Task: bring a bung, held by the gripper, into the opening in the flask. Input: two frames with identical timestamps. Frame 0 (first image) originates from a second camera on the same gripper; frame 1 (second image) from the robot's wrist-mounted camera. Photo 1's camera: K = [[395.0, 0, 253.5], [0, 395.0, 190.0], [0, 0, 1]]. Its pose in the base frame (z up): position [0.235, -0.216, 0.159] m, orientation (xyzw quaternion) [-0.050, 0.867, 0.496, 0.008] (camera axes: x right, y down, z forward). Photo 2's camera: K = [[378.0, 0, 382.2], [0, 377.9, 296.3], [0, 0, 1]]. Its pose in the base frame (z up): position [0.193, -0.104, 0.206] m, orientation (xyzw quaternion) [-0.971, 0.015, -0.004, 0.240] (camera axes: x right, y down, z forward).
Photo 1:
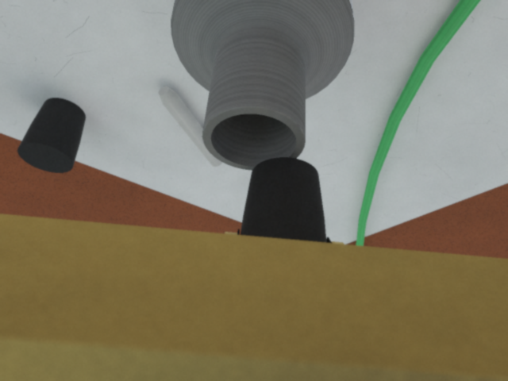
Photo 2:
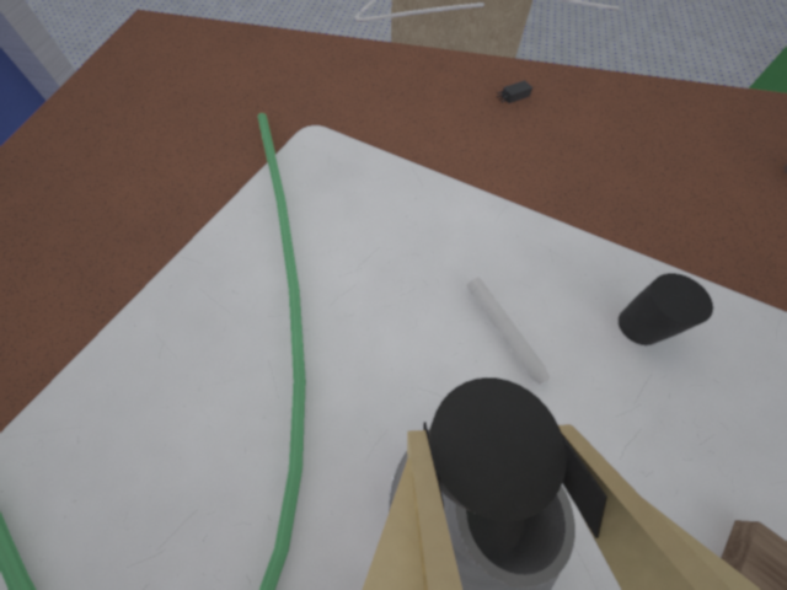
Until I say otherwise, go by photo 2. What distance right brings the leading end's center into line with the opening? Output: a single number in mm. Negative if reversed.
13.3
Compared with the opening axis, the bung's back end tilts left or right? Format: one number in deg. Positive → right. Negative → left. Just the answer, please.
0
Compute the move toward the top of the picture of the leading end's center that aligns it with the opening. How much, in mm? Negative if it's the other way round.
-15.2
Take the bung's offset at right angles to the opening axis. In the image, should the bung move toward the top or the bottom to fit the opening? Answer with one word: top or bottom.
bottom
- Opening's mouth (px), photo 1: (253, 142)
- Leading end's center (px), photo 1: (284, 176)
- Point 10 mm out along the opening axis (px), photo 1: (251, 167)
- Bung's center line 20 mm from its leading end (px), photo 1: (283, 226)
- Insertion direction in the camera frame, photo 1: [0.06, -0.86, 0.51]
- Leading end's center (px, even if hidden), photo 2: (465, 457)
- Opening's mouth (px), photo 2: (515, 514)
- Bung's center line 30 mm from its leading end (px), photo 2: (490, 446)
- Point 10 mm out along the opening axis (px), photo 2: (526, 516)
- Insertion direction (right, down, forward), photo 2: [0.00, 0.47, 0.88]
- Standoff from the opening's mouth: 2.2 mm
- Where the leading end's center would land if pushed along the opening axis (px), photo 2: (464, 458)
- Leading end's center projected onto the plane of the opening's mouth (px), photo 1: (284, 171)
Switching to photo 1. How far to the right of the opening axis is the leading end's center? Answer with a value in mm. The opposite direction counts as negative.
11.5
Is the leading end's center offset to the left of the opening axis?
No
